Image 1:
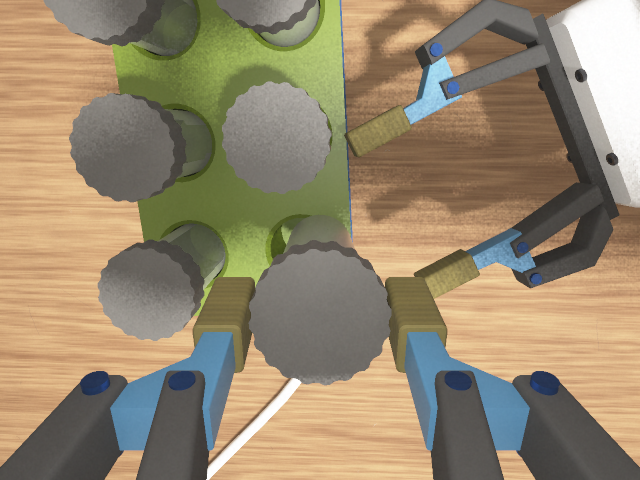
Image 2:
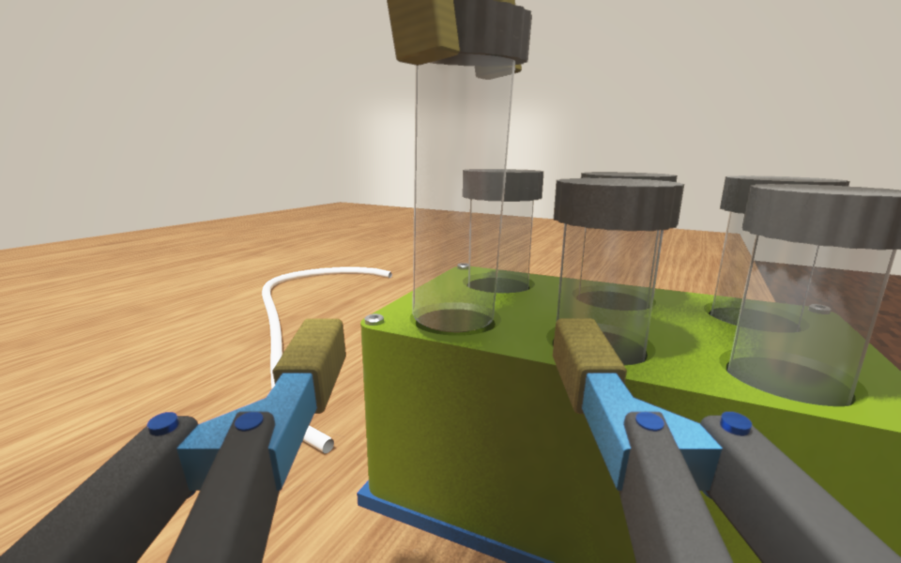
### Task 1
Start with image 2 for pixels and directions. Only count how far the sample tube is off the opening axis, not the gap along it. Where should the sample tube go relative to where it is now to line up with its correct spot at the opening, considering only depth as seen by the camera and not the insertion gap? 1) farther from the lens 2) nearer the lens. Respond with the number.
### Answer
1
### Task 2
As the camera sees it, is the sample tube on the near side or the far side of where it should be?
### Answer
the near side
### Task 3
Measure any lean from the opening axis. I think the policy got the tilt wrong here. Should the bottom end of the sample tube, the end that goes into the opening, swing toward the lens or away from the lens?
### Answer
toward
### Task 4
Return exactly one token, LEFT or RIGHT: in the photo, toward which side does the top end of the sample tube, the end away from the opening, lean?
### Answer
RIGHT
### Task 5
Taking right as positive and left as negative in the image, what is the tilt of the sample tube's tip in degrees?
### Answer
-2°
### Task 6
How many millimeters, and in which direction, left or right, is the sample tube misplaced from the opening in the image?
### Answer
0.8 mm, left
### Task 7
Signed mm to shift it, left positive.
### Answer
-0.8 mm
